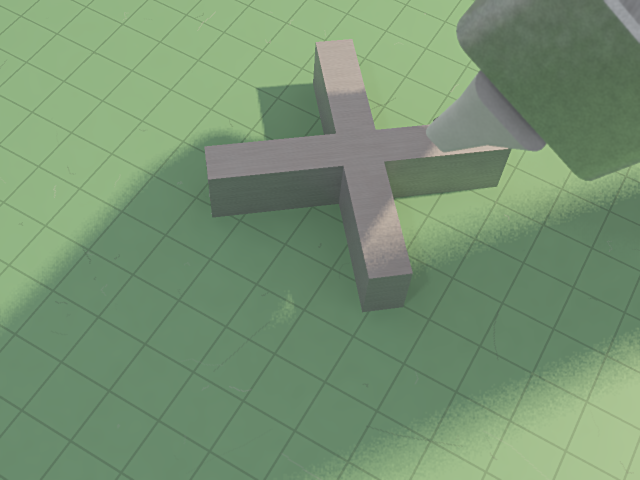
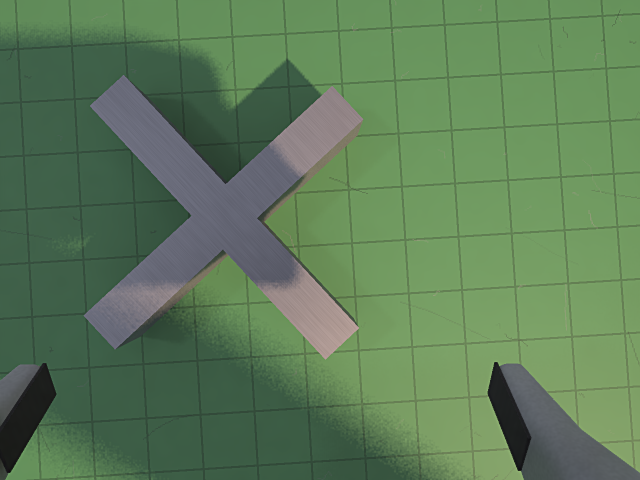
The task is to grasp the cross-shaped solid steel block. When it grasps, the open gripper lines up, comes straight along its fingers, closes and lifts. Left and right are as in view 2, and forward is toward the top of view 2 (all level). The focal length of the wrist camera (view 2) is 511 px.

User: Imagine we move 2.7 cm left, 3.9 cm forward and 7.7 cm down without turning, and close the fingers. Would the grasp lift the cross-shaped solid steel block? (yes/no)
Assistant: no

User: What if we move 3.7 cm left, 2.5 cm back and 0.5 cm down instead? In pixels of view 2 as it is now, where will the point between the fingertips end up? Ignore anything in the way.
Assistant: (120, 476)

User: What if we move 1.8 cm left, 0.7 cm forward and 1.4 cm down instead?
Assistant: (208, 337)
